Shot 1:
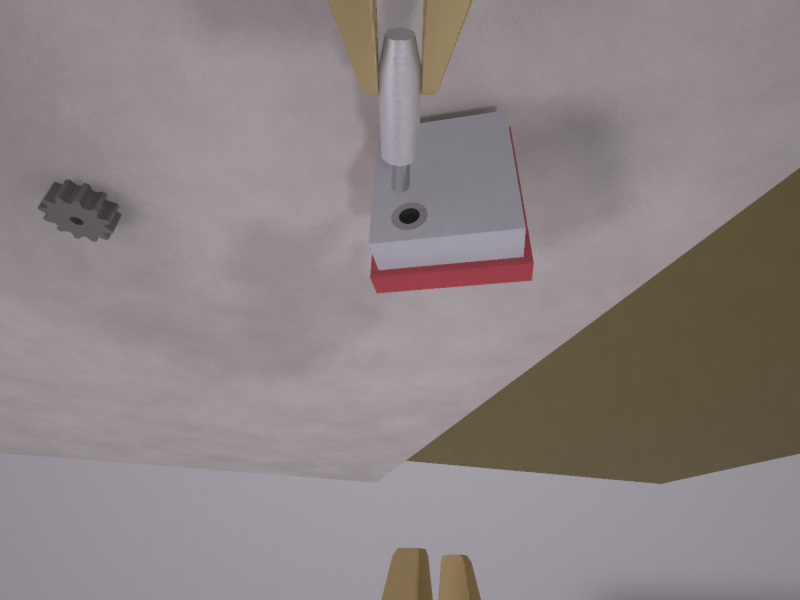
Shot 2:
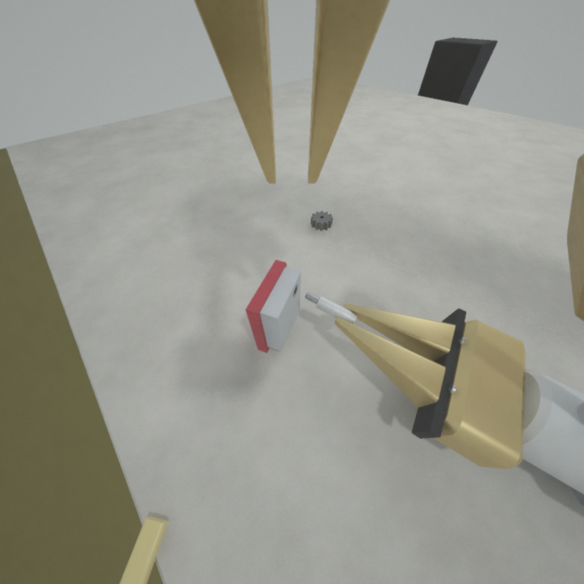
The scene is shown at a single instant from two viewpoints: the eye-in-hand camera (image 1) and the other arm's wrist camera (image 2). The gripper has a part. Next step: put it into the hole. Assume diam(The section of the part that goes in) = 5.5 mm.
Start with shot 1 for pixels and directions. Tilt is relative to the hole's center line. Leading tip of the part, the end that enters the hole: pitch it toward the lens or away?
Away

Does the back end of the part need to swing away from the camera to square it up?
No

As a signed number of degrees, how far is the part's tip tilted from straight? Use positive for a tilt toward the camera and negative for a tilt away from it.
+3°

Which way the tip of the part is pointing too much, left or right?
It points too much to the left.

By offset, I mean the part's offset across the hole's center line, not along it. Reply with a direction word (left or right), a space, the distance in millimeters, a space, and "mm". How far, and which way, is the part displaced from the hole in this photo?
left 0.7 mm

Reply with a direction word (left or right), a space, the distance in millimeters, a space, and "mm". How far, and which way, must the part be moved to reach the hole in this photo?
right 0.7 mm

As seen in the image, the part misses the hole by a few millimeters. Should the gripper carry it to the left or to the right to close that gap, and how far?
To the right, 0.7 mm

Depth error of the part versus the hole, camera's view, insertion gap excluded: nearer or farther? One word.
farther
